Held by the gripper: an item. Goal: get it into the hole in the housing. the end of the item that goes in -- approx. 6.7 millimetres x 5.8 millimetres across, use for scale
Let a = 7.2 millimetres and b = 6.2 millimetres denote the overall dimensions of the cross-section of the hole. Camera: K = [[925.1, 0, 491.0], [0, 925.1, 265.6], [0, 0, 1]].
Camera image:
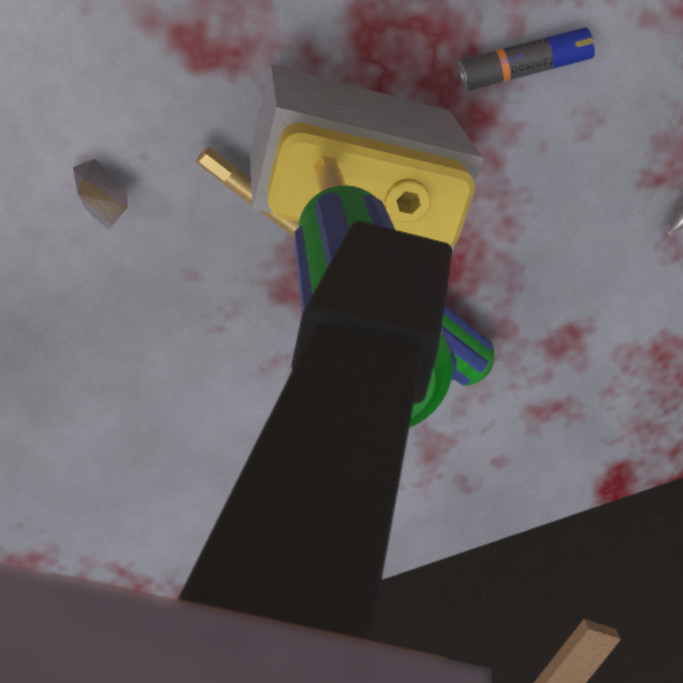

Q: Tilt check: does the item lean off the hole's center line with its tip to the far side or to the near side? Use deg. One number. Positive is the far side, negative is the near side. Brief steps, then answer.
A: If it were straight, the item would be seen about 20° from end-on
It's seen about 14° from end-on
Its tail end leans 20 - 14 = 6° to the near side, so its tip points to the far side
Final answer: 6
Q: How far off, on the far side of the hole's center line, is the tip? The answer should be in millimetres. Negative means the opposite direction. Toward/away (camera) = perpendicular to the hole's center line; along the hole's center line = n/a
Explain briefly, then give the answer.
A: Tip at [326, 167], hole at [408, 202]
Gap along the axis ≈ 1.9 mm
Pushed straight in, it lands at [325, 164]
Its miss has a component of 62.9 px to the near side
Scale that way ≈ 3.48 px/mm
Offset = 62.9 / 3.48 = 18.1 mm
Final answer: -18.1
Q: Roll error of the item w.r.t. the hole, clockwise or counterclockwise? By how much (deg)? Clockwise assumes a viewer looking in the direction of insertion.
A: Counterclockwise, 2°
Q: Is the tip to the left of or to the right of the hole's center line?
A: Left
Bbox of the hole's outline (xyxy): [396, 191, 420, 213]
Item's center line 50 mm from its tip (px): [342, 221]
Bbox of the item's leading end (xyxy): [316, 157, 336, 176]
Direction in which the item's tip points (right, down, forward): [-0.23, -0.33, 0.92]
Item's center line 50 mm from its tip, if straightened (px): [346, 244]
